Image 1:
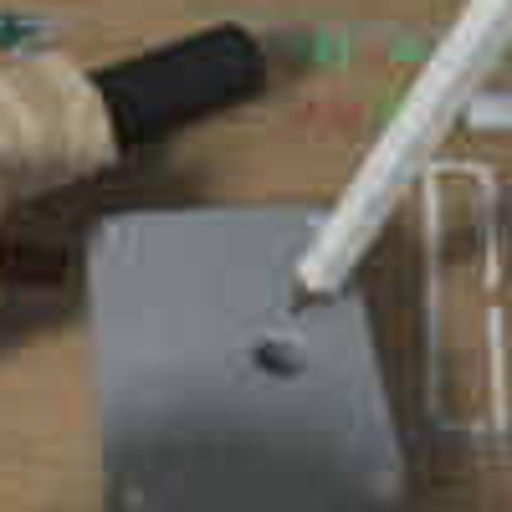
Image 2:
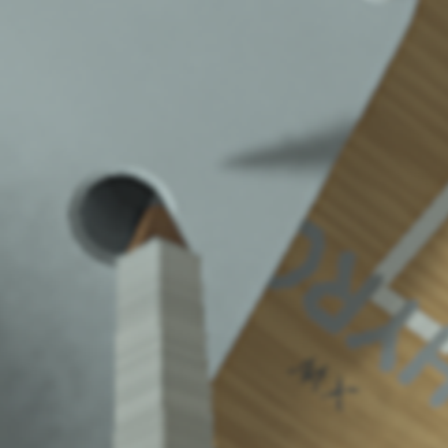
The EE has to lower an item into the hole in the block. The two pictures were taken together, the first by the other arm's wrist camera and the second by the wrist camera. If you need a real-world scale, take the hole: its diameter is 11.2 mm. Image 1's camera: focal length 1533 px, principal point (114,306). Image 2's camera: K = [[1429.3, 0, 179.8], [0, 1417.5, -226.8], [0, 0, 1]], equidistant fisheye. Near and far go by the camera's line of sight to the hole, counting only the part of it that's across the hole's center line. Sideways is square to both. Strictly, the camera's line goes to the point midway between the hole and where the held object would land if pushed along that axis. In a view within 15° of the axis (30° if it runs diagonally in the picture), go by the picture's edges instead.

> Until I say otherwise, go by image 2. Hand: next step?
Tilt the item's rear end 13° left and 14° closer to the camera, pivoting on its leading end. Shift the item 3.2 mm left and 6.1 mm farther from the camera. Then slide it straight in.
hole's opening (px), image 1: (282,352)
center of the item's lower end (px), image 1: (293,313)
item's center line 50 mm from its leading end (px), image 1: (382,180)
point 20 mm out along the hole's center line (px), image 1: (289,288)
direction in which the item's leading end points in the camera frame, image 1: [-0.24, 0.51, 0.82]
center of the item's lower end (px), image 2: (159,197)
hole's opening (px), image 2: (121,217)
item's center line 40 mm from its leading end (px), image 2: (164,415)
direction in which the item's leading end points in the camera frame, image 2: [-0.03, -0.27, 0.96]
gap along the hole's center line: 5.6 mm
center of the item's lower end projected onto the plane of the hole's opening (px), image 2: (164,185)
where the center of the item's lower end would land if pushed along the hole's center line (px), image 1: (291,331)
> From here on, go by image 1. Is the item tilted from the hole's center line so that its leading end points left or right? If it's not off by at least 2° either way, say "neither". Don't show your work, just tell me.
left
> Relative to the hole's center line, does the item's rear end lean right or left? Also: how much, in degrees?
right, 16°
